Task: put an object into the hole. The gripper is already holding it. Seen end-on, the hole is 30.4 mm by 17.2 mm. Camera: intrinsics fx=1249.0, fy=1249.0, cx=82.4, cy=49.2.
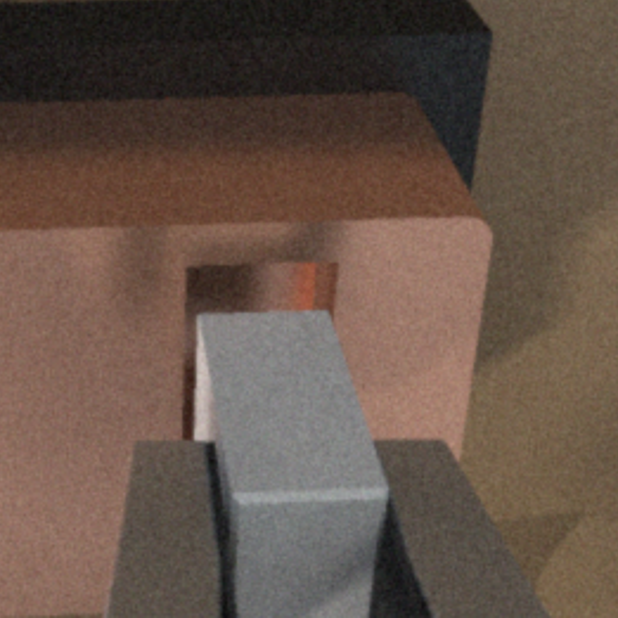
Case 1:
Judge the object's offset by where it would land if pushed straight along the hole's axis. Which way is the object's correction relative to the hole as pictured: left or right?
Right
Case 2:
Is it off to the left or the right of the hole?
left
